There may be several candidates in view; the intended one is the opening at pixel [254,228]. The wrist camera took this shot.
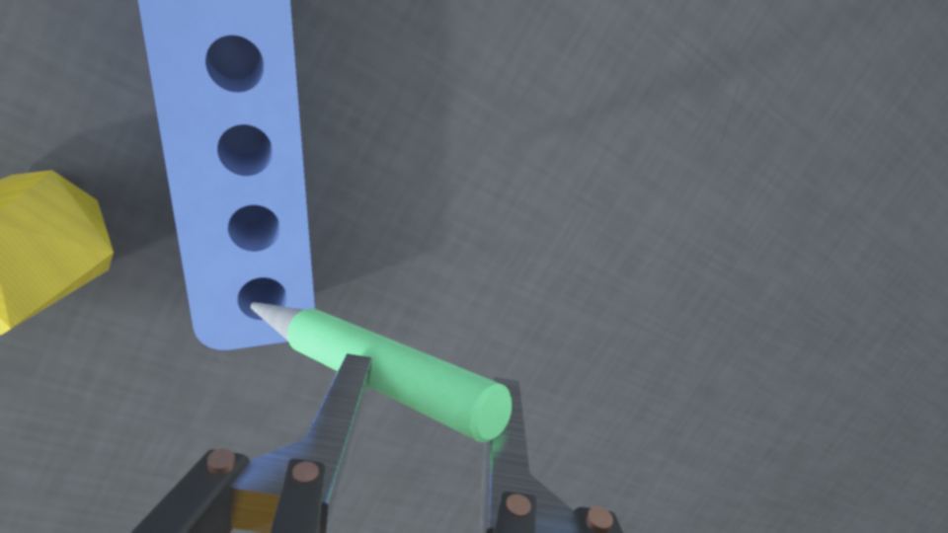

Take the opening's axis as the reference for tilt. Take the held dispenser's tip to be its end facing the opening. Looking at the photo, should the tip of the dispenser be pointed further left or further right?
It should be pointed further right.
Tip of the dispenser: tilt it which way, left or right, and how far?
26.3° to the right
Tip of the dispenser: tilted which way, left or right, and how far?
26.3° to the left
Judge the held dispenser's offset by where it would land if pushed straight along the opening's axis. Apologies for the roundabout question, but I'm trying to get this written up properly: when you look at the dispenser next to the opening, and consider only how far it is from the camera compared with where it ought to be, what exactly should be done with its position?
Move it closer to the camera
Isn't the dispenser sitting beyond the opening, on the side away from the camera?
Yes
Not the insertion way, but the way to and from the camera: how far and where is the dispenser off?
17 mm too far from the camera
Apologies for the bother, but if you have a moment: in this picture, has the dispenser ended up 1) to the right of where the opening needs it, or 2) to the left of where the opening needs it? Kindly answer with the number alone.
2
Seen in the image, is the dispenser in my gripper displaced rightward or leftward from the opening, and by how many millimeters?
Leftward, 3 mm
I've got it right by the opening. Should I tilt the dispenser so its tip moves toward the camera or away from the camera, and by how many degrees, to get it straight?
Tip toward the camera, 8.6°
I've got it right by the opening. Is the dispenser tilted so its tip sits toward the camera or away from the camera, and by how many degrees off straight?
Tip away from the camera, 8.6°
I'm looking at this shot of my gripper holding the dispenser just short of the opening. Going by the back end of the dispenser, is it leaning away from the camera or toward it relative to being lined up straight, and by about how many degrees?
Toward the camera, 8.6°
